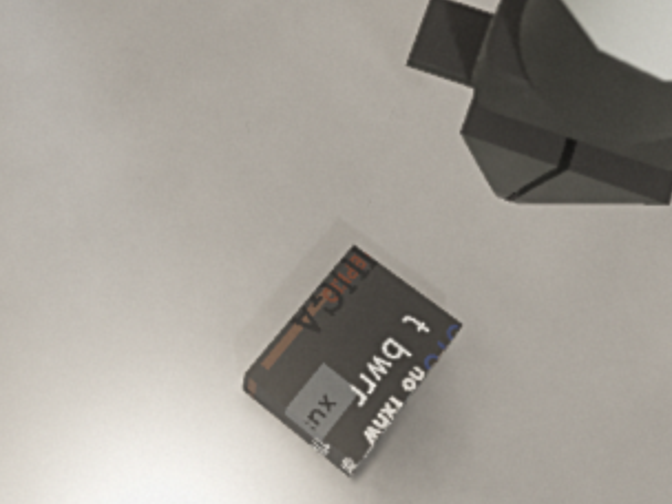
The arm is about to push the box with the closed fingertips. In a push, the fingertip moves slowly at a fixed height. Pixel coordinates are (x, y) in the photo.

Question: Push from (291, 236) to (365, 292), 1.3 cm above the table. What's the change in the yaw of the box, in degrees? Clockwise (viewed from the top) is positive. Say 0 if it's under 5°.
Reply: 22

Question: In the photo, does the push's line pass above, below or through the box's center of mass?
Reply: Above it

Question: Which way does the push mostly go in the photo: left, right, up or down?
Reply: right
